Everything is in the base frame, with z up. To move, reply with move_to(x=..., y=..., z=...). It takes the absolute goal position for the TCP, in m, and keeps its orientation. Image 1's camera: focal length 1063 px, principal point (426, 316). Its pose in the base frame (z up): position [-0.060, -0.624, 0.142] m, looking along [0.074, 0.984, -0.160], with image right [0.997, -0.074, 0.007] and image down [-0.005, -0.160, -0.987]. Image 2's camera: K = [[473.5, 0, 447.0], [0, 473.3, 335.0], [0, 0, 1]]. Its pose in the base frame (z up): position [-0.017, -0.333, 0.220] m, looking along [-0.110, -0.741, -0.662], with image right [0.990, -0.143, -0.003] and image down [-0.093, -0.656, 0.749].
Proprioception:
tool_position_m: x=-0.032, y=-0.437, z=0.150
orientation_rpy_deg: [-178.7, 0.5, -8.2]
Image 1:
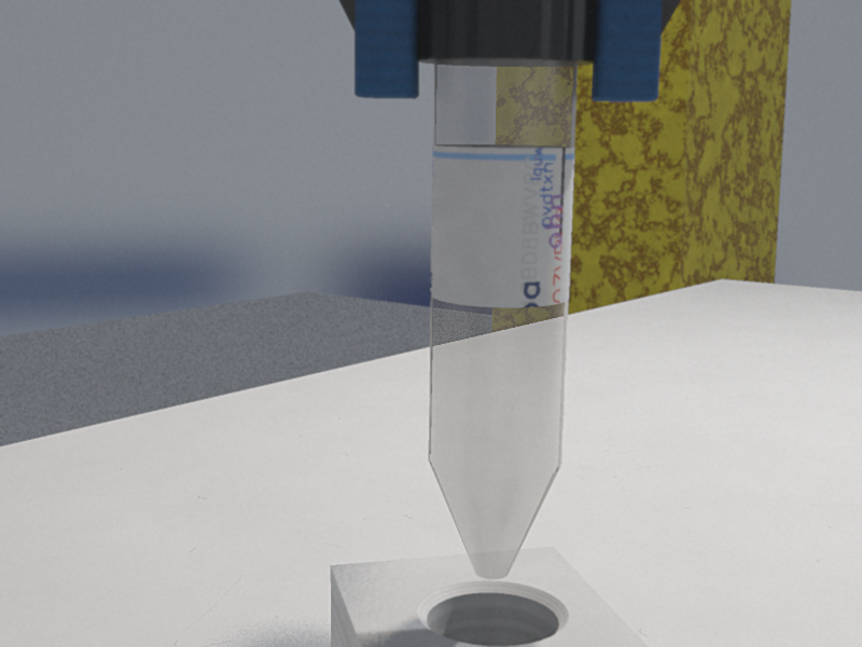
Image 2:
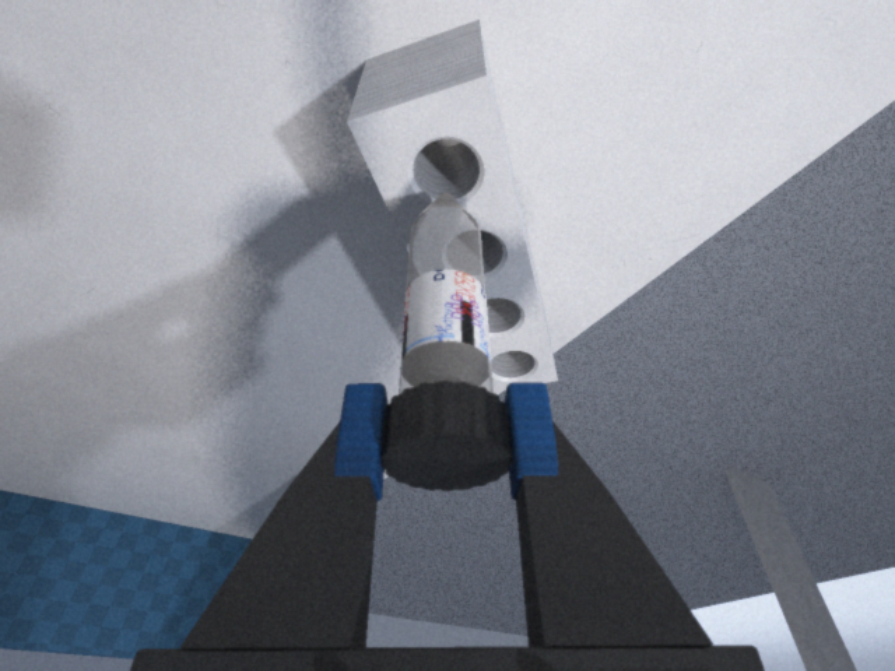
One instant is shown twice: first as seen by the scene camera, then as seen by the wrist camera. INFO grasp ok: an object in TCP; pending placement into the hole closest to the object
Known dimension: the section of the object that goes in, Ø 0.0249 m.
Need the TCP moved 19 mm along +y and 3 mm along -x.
move_to(x=-0.035, y=-0.418, z=0.150)
